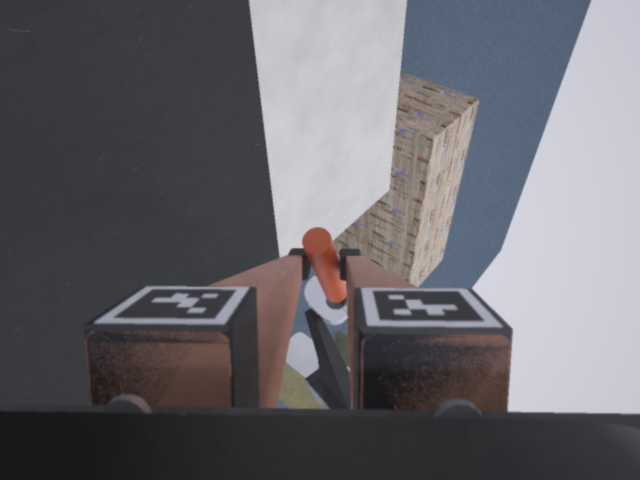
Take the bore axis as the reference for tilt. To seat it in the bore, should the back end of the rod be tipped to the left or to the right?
right

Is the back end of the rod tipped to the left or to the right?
left

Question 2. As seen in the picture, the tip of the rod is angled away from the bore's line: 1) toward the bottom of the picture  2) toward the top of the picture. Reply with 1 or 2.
1
